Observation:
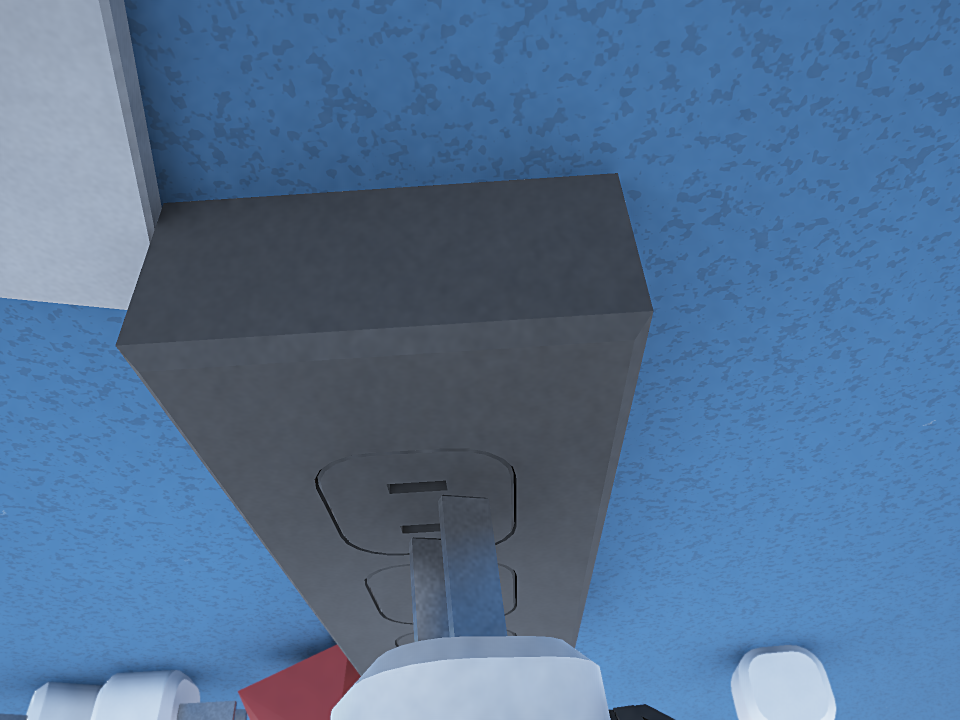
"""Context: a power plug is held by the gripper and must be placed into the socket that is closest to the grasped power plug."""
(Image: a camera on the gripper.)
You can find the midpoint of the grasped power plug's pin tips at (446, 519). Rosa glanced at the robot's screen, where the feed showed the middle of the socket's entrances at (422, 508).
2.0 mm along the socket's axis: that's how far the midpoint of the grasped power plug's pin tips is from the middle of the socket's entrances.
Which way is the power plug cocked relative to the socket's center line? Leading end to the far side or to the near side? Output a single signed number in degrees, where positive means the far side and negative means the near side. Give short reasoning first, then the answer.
Leading end at (446, 519)
20 mm back along its center line: (461, 680)
If it were straight, that would be at (450, 681)
The difference has a component of 0.2 px to the near side
At about 2.1 px/mm, that's 0.2 / 2.1 = 0.1 mm
Its back end leans asin(0.1 / 20) = 0° that way
=> 0

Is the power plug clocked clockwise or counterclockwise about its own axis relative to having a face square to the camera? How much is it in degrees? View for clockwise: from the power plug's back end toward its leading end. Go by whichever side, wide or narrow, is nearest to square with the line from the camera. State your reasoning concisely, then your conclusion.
Across its leading end, its midline runs from (424, 518) to (469, 520)
Square to the camera, that would run from (423, 521) to (470, 516)
So it's rolled about 21° clockwise
=> Clockwise, 21°

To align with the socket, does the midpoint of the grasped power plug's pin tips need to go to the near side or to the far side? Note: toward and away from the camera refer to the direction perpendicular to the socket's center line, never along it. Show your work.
Leading end at (446, 519), socket at (422, 508)
Gap along the axis ≈ 2.0 mm
Pushed straight in, it lands at (446, 505)
Its miss has a component of 2.9 px to the near side
Scale that way ≈ 3.26 px/mm
Offset = 2.9 / 3.26 = 0.9 mm
=> Far side

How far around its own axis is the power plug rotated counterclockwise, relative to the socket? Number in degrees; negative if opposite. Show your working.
Across its leading end, its midline runs from (424, 518) to (469, 520)
Matched to the socket, that would run from (423, 522) to (470, 516)
So it's rolled about 24° clockwise
=> -24

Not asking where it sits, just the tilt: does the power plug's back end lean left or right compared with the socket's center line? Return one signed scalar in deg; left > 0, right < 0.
-4

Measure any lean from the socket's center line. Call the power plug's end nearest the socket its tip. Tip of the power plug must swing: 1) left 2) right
2

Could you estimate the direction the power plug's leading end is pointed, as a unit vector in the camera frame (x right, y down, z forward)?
[-0.12, -0.79, 0.60]

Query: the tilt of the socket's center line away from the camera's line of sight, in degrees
65°

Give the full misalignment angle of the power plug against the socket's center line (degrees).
4°
